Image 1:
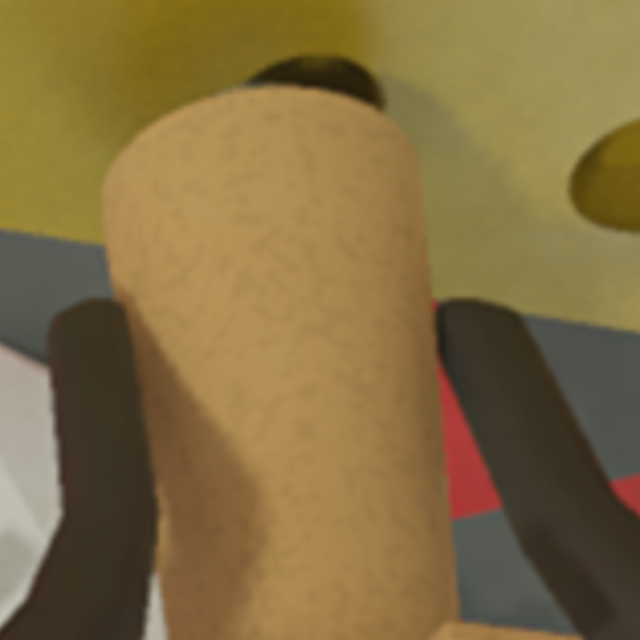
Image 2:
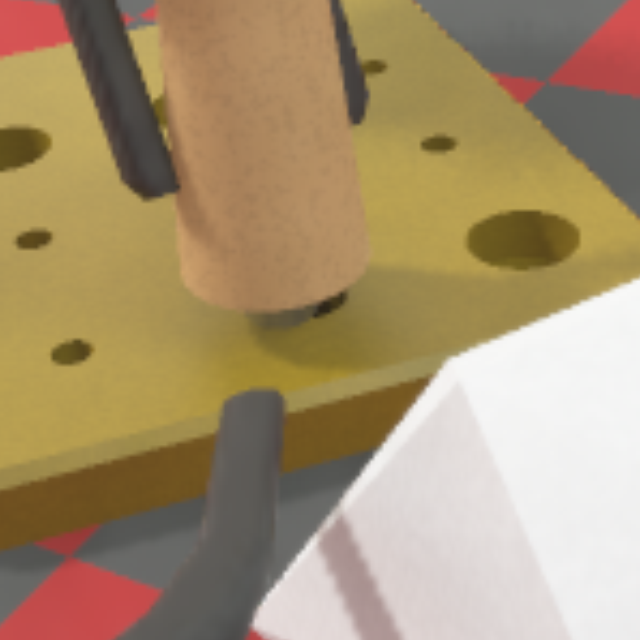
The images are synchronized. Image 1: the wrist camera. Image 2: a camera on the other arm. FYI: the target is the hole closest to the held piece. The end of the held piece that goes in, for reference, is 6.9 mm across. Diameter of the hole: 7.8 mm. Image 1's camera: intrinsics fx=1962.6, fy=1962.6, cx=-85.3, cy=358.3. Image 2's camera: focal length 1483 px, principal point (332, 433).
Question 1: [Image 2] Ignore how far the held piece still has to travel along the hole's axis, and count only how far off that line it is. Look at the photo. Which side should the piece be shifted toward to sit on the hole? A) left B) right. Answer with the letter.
B
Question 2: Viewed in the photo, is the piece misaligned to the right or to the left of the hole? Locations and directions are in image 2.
Left
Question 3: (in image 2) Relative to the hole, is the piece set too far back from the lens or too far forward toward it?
Too far forward toward the lens, 2.3 mm.
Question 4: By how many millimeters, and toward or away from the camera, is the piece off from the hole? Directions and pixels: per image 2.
2.3 mm toward the camera.
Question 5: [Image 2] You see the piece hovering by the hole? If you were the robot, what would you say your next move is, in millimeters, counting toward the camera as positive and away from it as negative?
-2.3 mm
